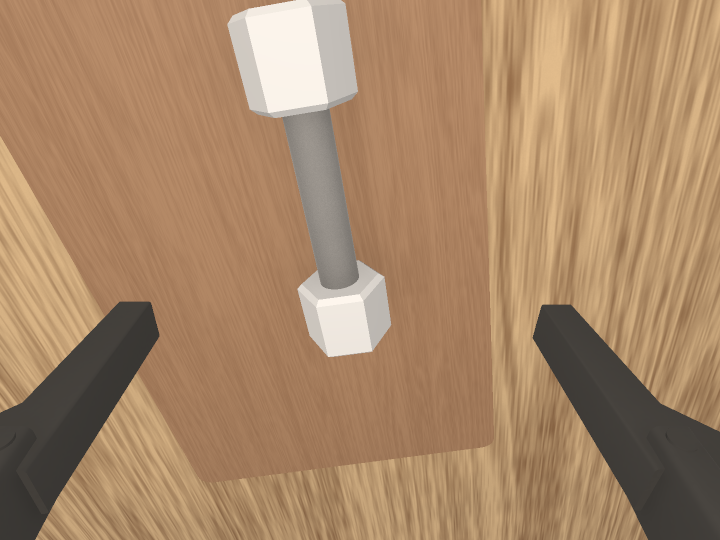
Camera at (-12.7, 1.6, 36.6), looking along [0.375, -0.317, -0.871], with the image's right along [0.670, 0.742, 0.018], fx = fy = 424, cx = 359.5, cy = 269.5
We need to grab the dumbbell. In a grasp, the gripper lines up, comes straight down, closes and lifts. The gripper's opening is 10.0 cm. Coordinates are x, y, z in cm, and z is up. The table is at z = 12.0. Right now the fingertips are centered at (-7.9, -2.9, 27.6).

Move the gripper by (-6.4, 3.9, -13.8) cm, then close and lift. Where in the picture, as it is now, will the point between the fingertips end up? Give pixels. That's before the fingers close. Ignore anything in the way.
(317, 13)

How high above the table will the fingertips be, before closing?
1.8 cm

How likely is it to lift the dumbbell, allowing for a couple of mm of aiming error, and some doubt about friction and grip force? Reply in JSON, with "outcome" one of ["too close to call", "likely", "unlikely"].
{"outcome": "unlikely"}

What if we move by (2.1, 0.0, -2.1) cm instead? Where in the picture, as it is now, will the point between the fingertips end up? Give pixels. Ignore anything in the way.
(391, 320)

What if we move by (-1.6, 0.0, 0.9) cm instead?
(299, 303)
